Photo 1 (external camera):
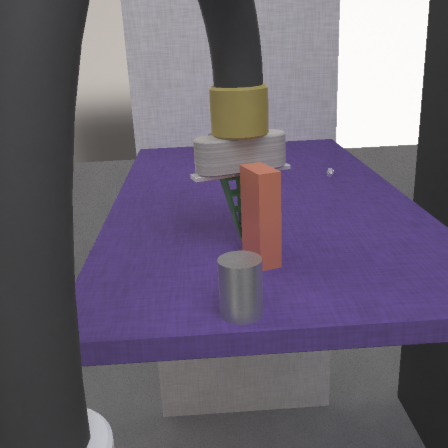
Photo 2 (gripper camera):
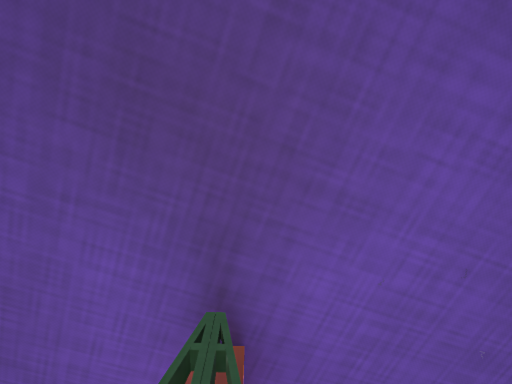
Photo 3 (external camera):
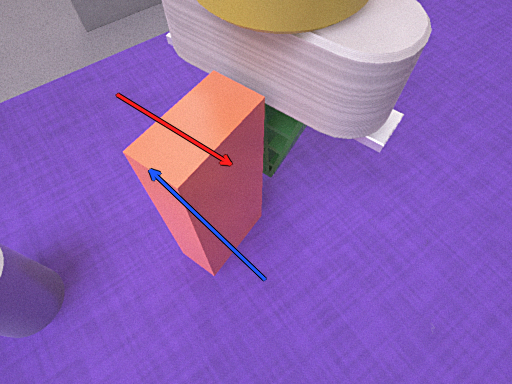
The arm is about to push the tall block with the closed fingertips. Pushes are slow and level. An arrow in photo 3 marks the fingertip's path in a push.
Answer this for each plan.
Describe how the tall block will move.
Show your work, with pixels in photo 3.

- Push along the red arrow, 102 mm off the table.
Center of mass: (214, 194)
Path: (117, 95) to (230, 163)
The push is 102 mm up, and the edge of the base is 14 mm past the center of mass.
Tipping takes table friction over about 0.1, and most tables have more.
Answer: It starts to tip over.
